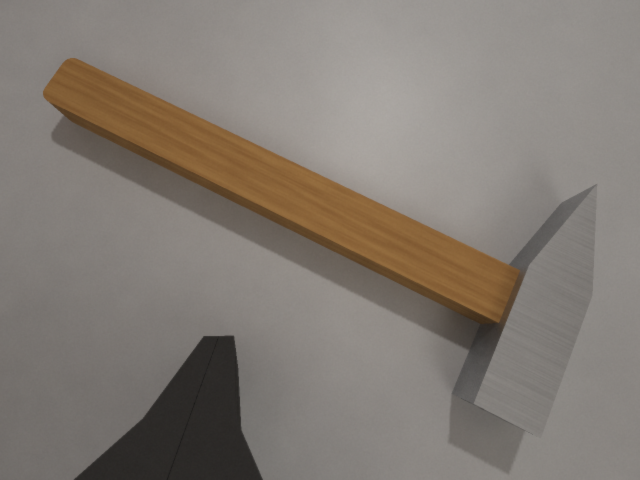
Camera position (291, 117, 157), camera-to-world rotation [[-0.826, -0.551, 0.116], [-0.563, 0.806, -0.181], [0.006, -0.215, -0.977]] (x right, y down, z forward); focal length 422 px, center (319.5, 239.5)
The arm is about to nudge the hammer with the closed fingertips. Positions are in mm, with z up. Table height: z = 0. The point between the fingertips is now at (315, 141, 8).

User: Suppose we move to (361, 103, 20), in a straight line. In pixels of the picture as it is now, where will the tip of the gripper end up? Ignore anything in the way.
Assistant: (172, 179)

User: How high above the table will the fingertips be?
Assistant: 20 mm

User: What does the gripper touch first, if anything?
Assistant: Nothing
